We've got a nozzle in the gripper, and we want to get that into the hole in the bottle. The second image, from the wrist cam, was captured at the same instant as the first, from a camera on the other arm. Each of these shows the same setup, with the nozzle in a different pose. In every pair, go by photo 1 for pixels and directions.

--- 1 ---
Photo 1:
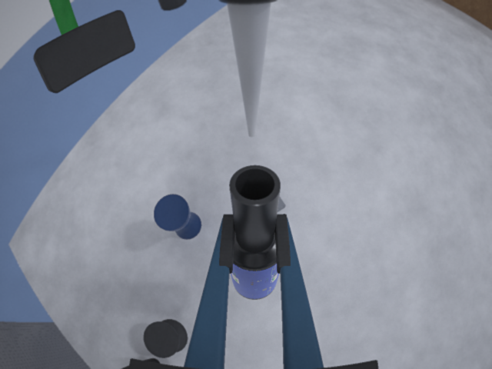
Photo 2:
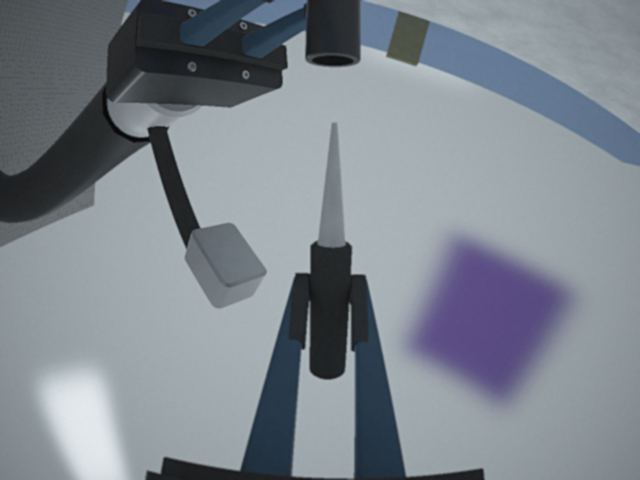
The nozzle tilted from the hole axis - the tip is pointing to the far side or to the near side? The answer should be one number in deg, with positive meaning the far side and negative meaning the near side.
0
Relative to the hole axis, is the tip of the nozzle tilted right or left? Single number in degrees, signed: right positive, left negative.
0
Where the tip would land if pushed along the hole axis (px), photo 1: (252, 179)

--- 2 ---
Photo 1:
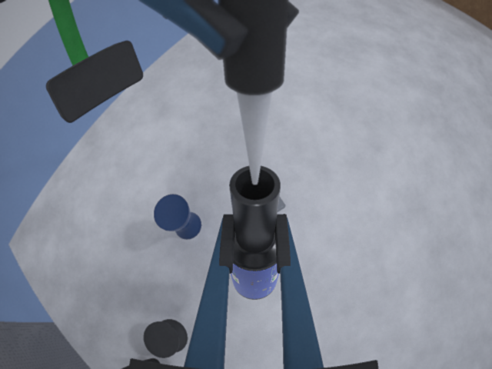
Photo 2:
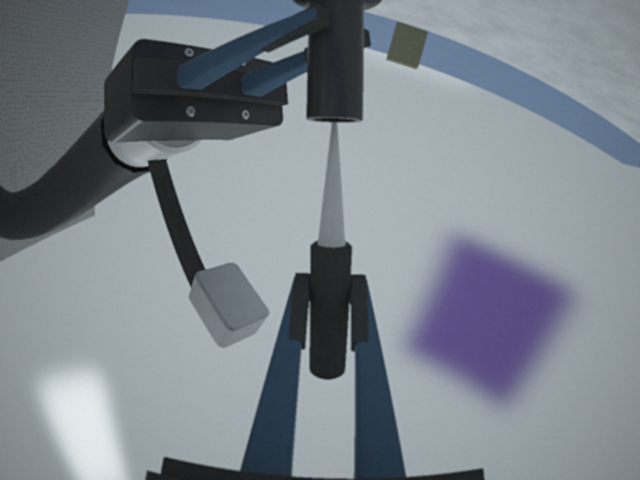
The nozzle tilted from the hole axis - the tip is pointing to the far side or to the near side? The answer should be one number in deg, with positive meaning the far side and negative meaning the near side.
0
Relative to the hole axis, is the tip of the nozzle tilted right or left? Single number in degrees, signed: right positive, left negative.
0
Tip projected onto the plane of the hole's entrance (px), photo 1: (254, 183)

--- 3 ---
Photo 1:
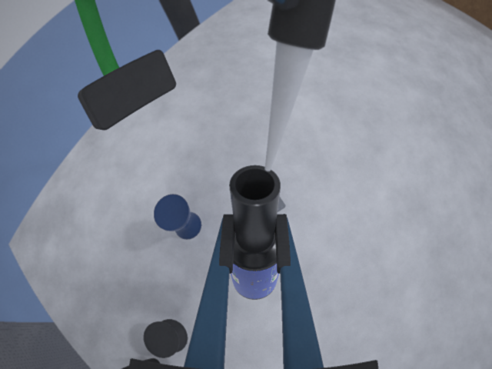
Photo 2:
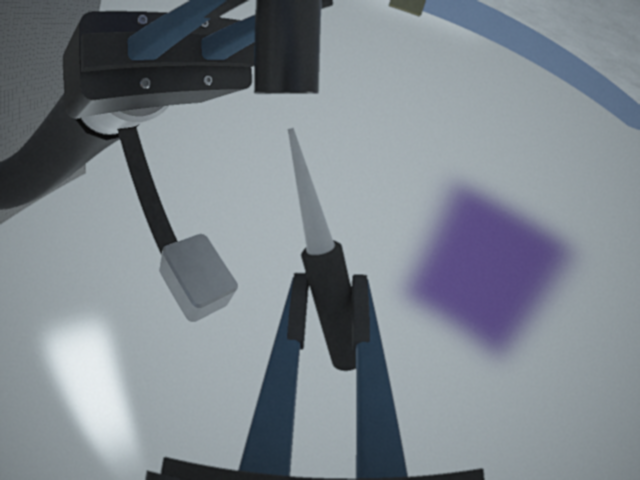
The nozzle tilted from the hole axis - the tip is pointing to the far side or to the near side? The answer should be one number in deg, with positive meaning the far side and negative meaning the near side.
-12
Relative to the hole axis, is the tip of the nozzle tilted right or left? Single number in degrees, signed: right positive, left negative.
-8
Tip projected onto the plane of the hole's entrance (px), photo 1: (266, 188)

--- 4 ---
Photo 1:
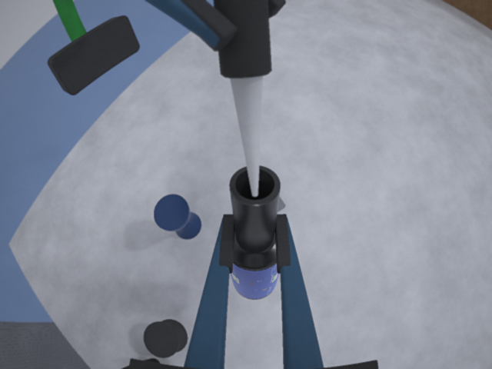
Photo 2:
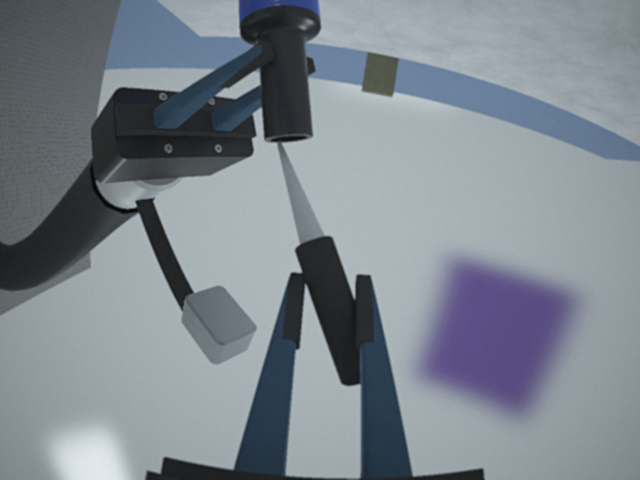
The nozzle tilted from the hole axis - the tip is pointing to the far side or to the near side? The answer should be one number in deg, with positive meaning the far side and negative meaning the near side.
-21
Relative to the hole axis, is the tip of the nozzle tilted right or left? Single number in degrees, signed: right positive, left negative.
+3
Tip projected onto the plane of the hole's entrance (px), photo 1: (254, 195)

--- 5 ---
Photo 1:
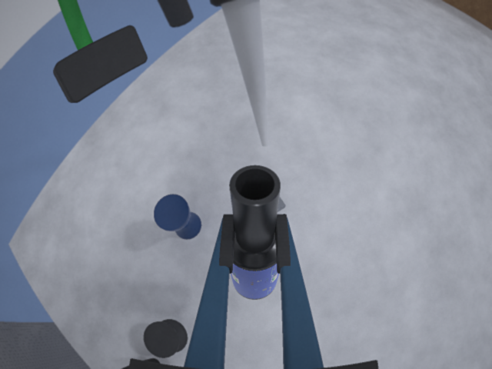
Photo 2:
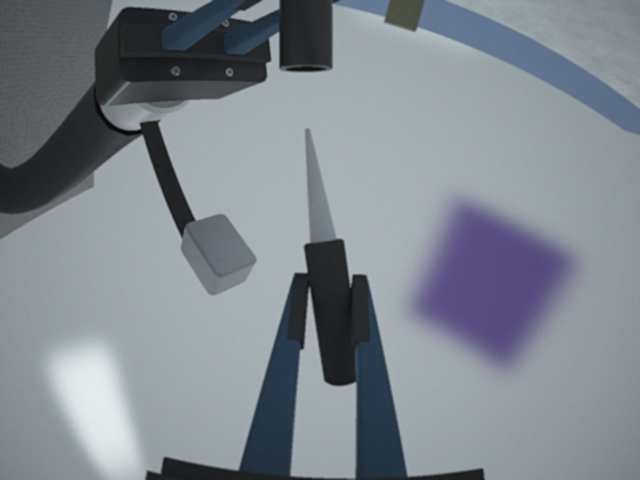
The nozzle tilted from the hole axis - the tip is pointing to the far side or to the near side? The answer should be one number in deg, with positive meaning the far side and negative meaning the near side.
-18
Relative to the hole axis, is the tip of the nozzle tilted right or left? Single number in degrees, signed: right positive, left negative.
+9
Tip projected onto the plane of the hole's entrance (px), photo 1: (263, 188)
